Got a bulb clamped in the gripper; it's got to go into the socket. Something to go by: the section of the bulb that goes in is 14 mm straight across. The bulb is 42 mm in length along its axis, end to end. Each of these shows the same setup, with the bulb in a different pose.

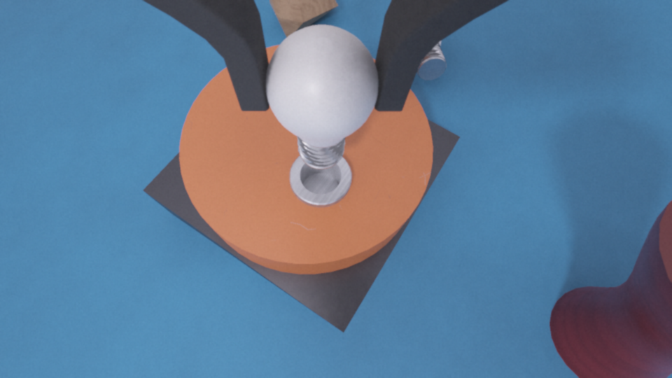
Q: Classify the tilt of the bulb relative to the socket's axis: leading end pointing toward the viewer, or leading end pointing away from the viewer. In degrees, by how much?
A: 0°

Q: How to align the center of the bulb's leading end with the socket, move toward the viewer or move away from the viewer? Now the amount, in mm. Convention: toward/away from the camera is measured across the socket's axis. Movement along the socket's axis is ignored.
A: 0.0 mm

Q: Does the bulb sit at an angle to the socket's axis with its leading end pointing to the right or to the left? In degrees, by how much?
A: 0°

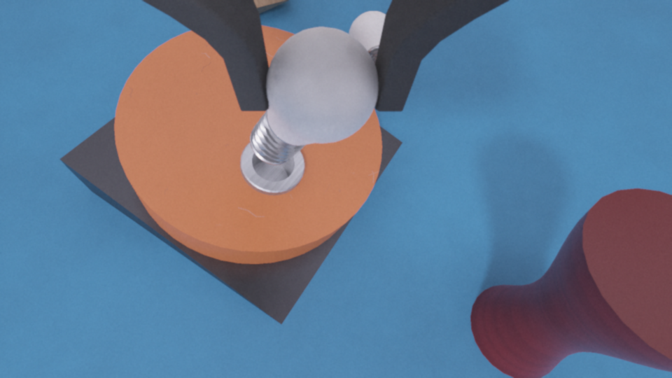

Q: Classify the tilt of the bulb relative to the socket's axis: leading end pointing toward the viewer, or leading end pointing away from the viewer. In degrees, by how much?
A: 3° toward

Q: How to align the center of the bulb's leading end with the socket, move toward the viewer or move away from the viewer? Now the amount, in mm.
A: 3.5 mm away

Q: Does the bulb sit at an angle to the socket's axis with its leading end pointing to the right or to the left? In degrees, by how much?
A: 15° left

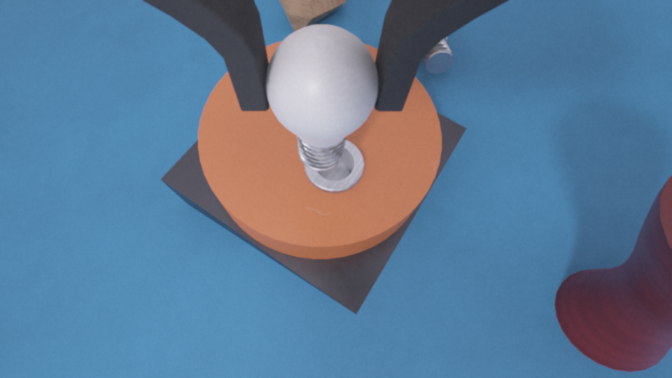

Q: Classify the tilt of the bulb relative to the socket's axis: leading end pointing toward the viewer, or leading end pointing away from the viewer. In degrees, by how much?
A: 2° toward

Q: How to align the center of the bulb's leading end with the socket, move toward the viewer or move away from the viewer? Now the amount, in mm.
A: 7.3 mm away

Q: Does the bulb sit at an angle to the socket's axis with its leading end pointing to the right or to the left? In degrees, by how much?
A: 0°

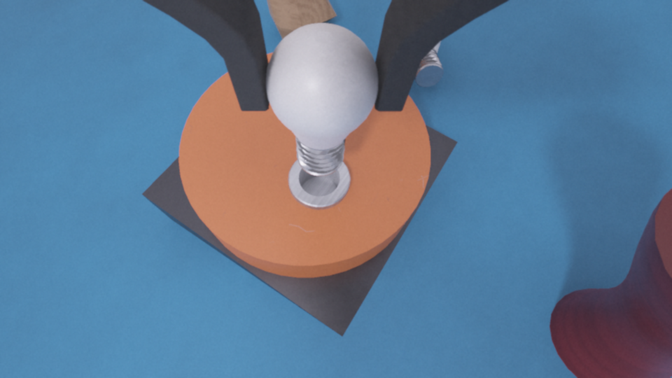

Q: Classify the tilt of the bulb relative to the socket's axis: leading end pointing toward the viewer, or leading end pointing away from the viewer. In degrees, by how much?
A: 4° toward

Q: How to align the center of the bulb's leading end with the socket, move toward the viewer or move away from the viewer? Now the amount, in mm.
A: 2.9 mm away

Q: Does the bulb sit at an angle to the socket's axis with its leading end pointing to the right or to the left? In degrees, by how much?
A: 0°

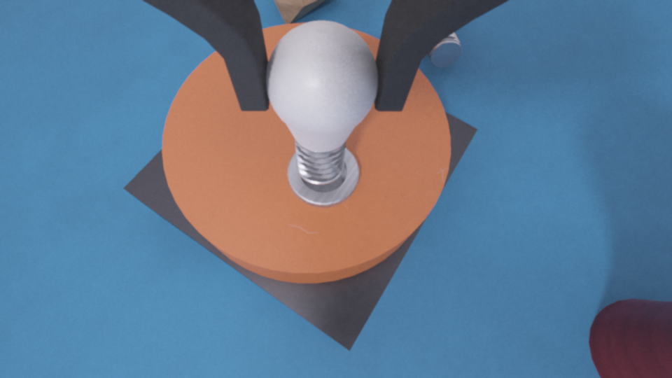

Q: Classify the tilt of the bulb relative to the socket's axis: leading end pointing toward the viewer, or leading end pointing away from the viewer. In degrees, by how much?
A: 15° toward

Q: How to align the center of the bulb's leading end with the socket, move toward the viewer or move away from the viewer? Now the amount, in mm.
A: 1.1 mm away

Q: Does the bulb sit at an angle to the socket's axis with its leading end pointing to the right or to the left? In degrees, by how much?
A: 0°

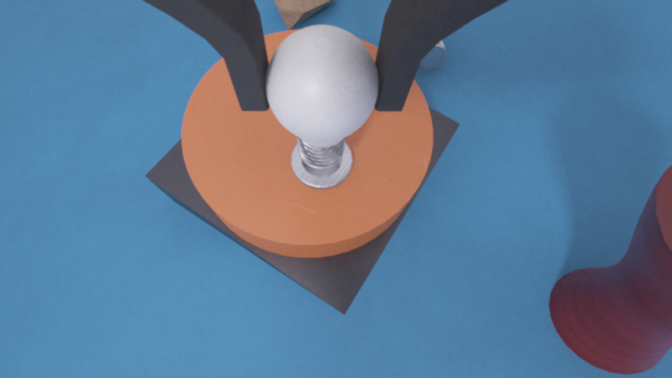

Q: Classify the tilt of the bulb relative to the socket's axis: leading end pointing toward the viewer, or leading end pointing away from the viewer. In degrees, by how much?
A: 0°

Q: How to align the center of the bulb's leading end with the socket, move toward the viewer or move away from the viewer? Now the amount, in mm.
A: 5.9 mm away

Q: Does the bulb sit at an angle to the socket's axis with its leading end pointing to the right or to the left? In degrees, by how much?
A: 0°

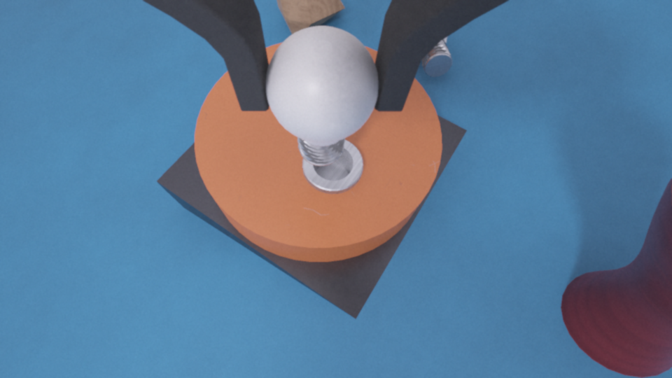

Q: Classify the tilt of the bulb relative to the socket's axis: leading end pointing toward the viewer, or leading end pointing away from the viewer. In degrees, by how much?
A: 5° away

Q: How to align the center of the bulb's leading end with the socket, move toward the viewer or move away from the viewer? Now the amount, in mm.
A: 4.9 mm away

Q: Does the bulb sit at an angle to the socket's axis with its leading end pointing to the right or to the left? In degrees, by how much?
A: 0°

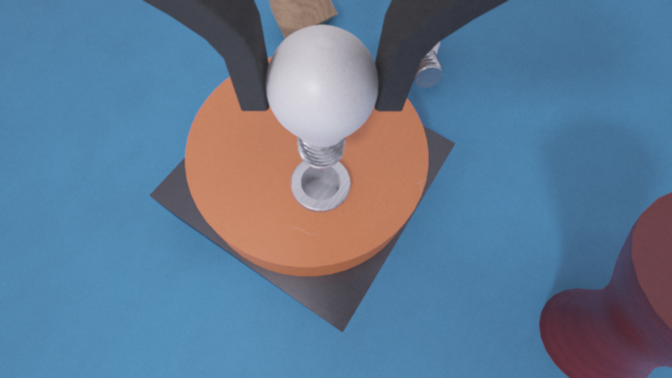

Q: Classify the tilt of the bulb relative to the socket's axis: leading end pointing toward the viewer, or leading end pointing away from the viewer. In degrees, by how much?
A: 0°

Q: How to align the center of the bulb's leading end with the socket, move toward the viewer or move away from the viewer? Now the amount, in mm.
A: 0.0 mm

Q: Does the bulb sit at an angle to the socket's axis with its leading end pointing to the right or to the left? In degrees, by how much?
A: 0°
